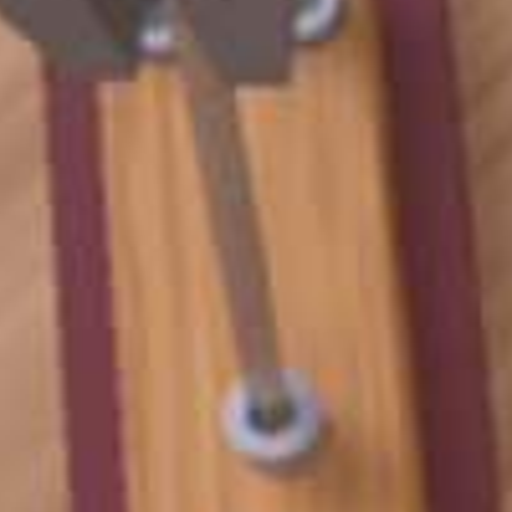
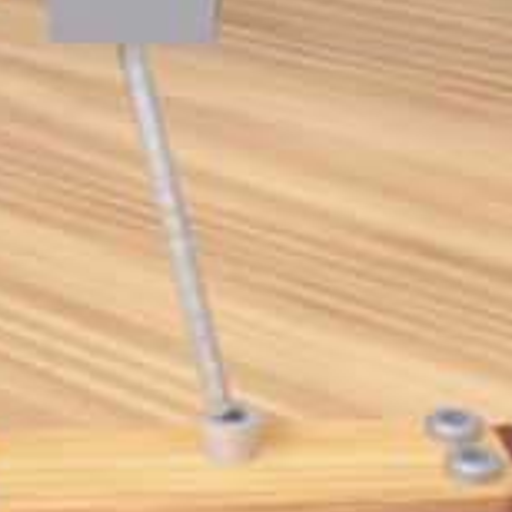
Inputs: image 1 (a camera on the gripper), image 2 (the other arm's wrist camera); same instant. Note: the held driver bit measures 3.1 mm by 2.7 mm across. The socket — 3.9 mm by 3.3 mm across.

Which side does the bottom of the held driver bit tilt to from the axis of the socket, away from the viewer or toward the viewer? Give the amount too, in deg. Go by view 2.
6 degrees toward

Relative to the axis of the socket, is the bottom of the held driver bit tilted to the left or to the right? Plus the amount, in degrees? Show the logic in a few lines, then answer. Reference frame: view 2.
Bottom at (221, 412)
30 mm back along its center line: (158, 159)
If it were straight, that would be at (227, 159)
The difference has a component of 68.9 px to the left
At about 9.15 px/mm, that's 68.9 / 9.15 = 7.5 mm
Its rear end leans asin(7.5 / 30) = 14° that way, so its bottom points to the right
=> 14 degrees right

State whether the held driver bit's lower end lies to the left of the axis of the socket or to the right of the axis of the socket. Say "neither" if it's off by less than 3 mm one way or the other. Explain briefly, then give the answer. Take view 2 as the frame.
Bottom at (221, 412), socket at (232, 415)
Gap along the axis ≈ 0.5 mm
Pushed straight in, it lands at (220, 415)
Its miss has a component of 11.3 px to the left
Scale that way ≈ 8.84 px/mm
Offset = 11.3 / 8.84 = 1.3 mm
=> neither

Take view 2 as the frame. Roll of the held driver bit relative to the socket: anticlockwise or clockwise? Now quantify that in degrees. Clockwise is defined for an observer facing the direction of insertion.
Hard to tell from this view: somewhere between 25 degrees clockwise and 4 degrees anticlockwise. A closer look or another angle would help.

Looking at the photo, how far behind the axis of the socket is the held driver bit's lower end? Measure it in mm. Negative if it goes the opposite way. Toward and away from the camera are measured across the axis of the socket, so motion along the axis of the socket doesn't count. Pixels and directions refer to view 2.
-0.2

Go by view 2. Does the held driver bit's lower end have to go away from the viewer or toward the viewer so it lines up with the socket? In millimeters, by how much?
0.2 mm away
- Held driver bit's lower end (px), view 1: (267, 392)
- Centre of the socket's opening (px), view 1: (271, 412)
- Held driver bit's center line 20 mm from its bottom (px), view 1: (231, 206)
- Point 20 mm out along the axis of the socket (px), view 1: (195, 299)
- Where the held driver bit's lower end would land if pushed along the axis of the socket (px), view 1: (269, 395)
